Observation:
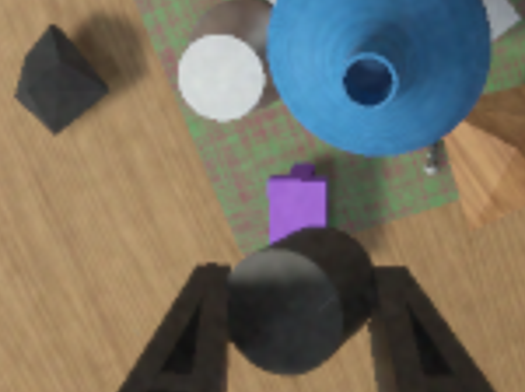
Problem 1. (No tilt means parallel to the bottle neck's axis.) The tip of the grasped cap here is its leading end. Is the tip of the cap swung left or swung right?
It's swung right.
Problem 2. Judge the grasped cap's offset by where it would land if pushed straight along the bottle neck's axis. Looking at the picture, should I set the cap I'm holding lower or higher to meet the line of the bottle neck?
higher
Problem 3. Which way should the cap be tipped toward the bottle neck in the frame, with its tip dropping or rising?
rising
